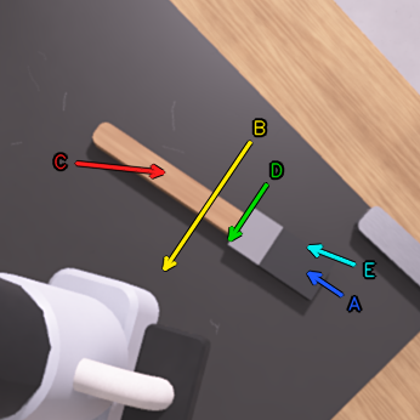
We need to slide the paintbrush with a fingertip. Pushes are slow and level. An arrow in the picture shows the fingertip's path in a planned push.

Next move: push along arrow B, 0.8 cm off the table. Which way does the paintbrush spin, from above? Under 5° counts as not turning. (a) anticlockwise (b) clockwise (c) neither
a
